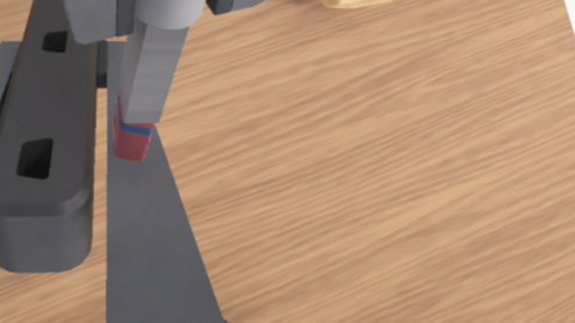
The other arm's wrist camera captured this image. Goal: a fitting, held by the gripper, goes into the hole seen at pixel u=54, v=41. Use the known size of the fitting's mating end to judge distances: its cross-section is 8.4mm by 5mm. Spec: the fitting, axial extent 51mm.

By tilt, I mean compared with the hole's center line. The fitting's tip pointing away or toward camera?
away
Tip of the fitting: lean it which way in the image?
Right
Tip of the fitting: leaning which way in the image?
Left
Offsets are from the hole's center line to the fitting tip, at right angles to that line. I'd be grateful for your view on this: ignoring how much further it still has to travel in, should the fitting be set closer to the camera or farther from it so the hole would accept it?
farther
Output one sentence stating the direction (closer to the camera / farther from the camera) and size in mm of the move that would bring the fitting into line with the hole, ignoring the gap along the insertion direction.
Move it 31.5 mm farther from the camera.
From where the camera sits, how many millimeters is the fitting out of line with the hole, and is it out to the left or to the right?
13.6 mm, to the right
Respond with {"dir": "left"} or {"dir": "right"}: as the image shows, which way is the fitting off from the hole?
{"dir": "right"}
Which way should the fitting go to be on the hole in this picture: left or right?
left
